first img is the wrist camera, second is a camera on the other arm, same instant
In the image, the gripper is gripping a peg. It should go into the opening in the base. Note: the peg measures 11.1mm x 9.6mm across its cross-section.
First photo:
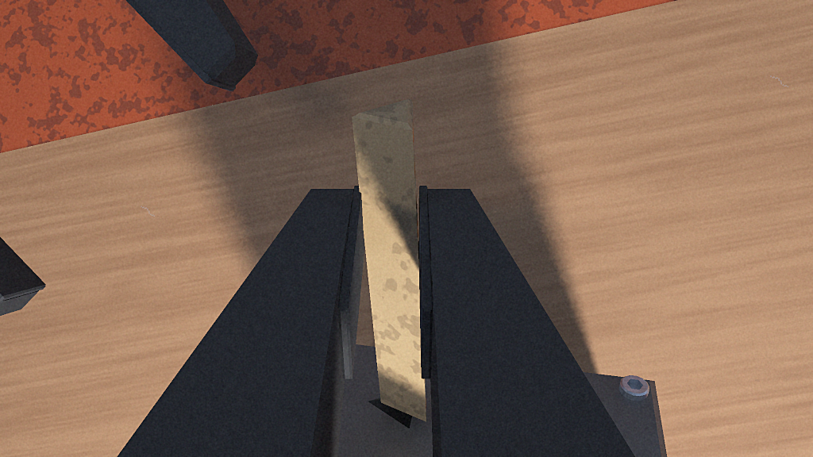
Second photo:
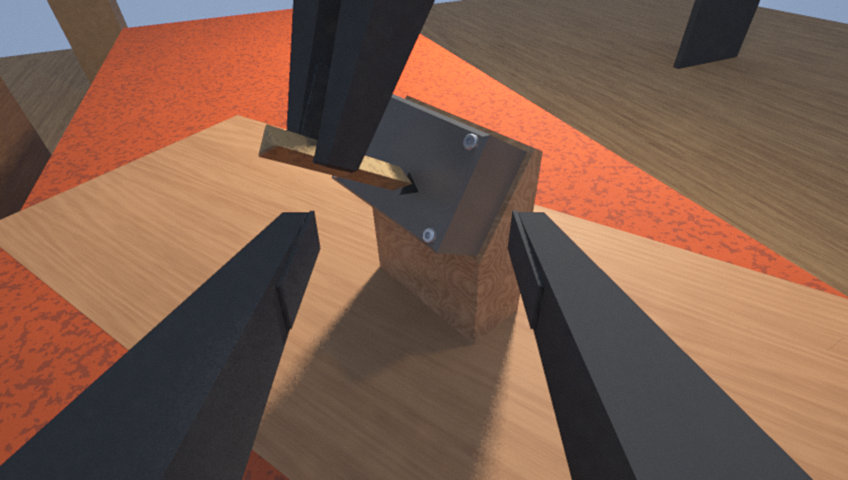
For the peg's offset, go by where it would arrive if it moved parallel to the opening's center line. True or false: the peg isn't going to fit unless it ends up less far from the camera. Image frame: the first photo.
False
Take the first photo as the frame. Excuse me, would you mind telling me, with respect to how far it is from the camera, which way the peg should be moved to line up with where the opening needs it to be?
Farther from the camera
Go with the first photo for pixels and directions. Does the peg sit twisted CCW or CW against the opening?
It sits twisted 10° CCW.
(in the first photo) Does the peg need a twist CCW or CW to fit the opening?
It needs a 10° twist CW.
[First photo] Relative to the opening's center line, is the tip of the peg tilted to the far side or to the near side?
far side
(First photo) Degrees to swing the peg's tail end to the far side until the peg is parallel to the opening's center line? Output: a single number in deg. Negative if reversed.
2
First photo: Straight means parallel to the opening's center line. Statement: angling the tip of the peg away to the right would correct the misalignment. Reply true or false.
false
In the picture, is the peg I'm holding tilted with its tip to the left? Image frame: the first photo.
No
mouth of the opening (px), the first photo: (398, 405)
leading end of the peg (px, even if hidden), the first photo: (411, 403)
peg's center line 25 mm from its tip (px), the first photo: (405, 316)
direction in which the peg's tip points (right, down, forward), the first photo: [0.05, 0.82, 0.58]
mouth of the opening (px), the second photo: (408, 186)
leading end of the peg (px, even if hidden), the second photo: (402, 180)
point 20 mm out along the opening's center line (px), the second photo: (376, 178)
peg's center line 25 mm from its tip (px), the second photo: (362, 169)
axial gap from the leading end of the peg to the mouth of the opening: 2 mm
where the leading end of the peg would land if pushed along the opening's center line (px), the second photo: (405, 181)
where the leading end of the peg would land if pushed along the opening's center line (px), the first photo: (411, 410)
